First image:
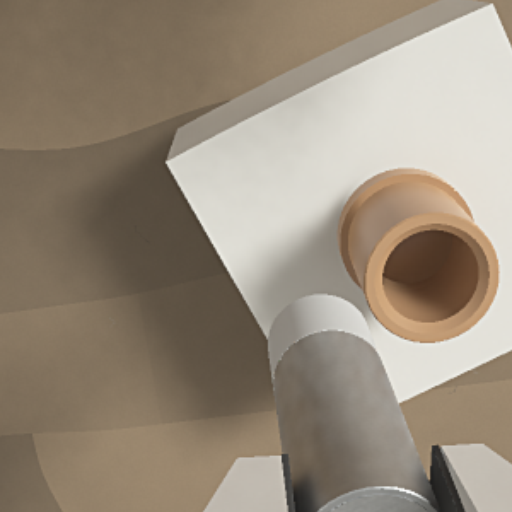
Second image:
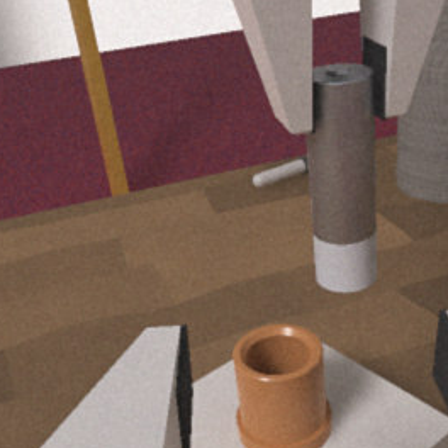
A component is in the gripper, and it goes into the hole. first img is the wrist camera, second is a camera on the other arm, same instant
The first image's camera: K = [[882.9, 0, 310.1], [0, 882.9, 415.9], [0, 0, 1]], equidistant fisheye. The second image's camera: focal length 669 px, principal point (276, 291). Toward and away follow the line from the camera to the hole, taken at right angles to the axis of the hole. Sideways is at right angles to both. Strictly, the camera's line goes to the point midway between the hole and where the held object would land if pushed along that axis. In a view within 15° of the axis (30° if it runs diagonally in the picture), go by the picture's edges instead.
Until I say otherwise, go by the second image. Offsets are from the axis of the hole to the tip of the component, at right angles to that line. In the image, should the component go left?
Yes
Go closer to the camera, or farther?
Closer.
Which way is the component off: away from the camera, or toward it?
away
